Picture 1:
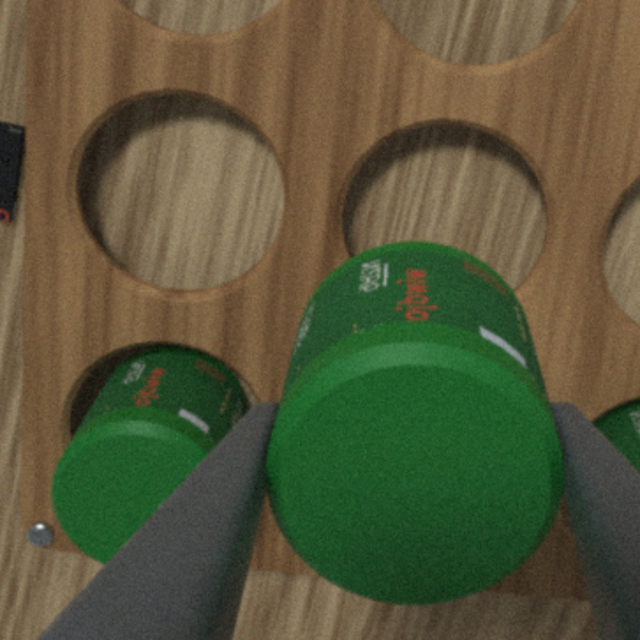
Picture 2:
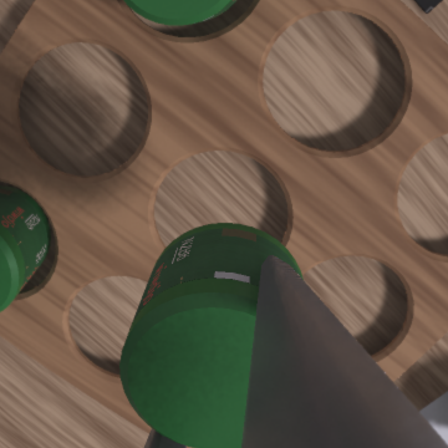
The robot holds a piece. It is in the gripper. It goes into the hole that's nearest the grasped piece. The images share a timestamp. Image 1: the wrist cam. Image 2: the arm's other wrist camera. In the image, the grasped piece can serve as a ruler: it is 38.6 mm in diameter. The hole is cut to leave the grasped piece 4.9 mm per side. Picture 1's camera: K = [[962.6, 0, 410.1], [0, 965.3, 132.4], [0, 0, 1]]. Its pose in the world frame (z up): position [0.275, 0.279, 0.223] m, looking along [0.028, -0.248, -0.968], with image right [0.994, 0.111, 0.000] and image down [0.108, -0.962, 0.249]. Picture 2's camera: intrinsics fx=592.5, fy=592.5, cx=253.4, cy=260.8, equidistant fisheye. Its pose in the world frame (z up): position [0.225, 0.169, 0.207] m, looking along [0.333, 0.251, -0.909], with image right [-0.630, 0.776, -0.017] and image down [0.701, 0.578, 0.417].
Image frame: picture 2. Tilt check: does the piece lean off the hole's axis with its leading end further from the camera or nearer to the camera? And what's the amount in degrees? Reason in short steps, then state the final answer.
If it were straight, the piece would be seen about 28° from end-on
It's seen about 28° from end-on
Its tail end leans 28 - 28 = 0°
So: 0°
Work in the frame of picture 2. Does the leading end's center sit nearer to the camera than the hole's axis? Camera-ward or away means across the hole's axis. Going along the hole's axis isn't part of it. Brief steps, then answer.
Picture 2: leading end at (227, 292), hole at (219, 218)
Picture 1: leading end at (413, 346), hole at (445, 227)
Let g be the gap along the axis, d the offset away from picture 2's camera, and s the offset to the right in picture 2
s ≈ 5.6 mm
In picture 2 it looks 17.7 mm out along the axis: 0.36 g + 0.93 d - 0.03 s = 17.7
In picture 1 it looks 19.0 mm out along the axis: 0.34 g - 0.28 d - 0.9 s = 19.0
Solving: g = 65.6 mm, d = -6.2 mm
So: yes
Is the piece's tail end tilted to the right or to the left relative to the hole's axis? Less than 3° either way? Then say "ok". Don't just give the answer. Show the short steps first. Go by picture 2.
Leading end at (227, 292)
30 mm back along its center line: (219, 359)
If it were straight, that would be at (219, 359)
The difference has a component of 0.0 px to the left
At about 4.88 px/mm, that's 0.0 / 4.88 = 0.0 mm
Its tail end leans asin(0.0 / 30) = 0° that way
So: ok
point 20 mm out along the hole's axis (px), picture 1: (448, 259)
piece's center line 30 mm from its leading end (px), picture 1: (414, 448)
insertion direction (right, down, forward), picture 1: [0.00, -0.25, 0.97]
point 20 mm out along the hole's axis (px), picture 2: (215, 239)
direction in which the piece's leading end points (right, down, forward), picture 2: [0.02, -0.42, 0.91]
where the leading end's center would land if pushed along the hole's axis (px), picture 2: (238, 205)
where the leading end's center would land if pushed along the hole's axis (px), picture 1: (412, 215)
